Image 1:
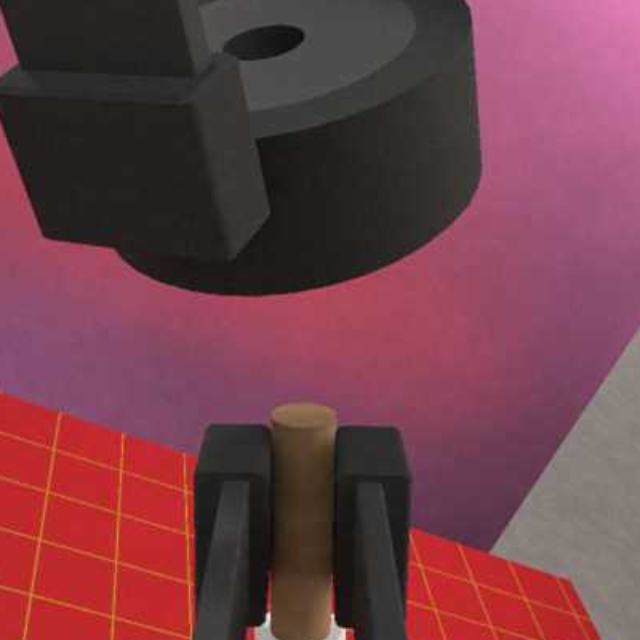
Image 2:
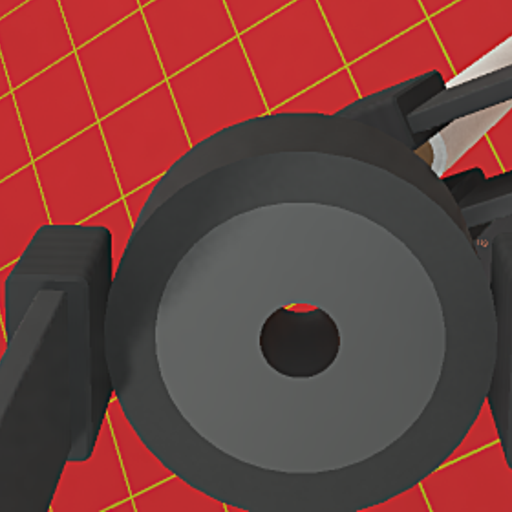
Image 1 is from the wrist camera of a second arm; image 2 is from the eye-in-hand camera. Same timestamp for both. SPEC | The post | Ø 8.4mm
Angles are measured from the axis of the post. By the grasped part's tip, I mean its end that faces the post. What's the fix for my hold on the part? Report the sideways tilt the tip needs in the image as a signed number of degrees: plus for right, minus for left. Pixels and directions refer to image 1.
-10.1°
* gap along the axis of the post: 30.5 mm
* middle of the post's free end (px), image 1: x=303, y=414
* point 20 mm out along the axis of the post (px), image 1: x=305, y=264
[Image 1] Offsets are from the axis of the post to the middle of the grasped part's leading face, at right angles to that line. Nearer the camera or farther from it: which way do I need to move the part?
Farther from it.
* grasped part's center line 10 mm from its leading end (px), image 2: x=300, y=311
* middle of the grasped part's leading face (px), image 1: x=291, y=187
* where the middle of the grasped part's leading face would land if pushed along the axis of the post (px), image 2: x=379, y=208
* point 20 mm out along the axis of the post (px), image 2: x=295, y=249
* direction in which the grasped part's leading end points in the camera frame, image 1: [0.16, 0.79, 0.59]
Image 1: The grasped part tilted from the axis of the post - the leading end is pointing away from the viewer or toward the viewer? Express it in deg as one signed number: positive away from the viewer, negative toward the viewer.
20.1
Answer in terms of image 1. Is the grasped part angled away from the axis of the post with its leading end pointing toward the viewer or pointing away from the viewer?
away
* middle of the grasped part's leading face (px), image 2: x=300, y=278
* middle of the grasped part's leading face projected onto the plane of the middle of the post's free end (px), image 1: x=289, y=429
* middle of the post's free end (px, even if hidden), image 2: x=347, y=206
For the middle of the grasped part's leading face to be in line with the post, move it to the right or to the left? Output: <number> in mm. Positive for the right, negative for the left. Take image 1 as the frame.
1.8
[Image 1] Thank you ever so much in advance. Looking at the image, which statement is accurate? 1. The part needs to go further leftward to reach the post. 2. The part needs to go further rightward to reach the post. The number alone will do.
2
